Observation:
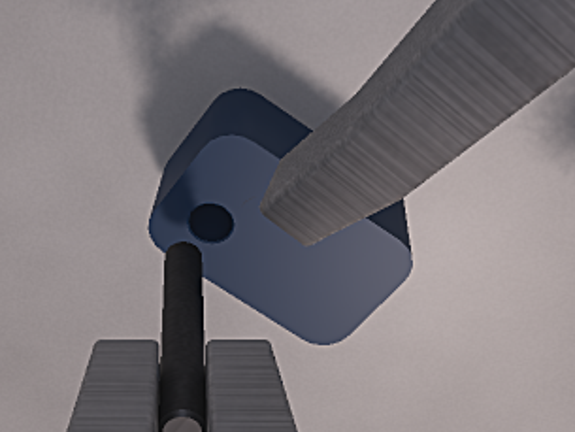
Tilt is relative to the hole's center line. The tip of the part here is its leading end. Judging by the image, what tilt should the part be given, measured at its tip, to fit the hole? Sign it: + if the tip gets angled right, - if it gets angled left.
6°
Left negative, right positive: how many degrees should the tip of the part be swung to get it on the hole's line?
6°
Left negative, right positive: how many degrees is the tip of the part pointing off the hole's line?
-6°
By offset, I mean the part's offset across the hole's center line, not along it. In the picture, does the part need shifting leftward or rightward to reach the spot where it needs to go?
It needs shifting rightward.
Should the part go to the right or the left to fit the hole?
It should go to the right.
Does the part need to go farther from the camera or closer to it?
Closer to the camera, by 3.3 mm.
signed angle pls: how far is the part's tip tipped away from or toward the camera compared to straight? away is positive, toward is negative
+4°
